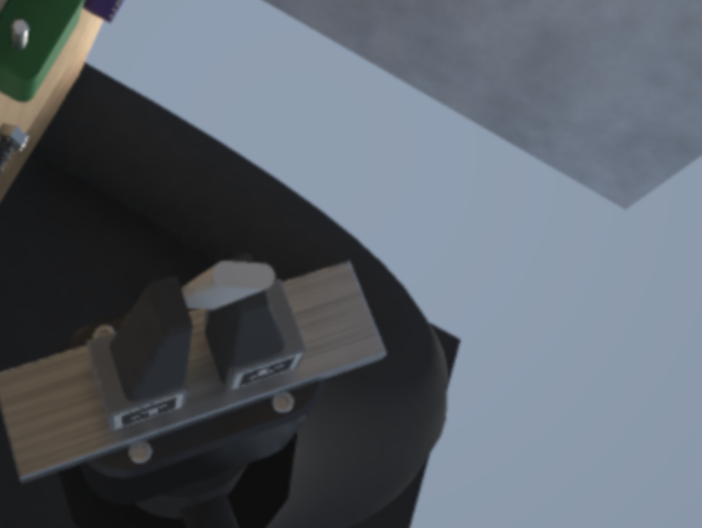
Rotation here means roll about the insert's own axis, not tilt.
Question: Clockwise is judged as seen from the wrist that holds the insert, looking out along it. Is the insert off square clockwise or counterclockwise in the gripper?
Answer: counterclockwise

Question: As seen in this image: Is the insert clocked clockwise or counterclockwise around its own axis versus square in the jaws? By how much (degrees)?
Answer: clockwise, 21°

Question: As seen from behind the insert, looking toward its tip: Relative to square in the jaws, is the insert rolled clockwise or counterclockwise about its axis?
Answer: counterclockwise
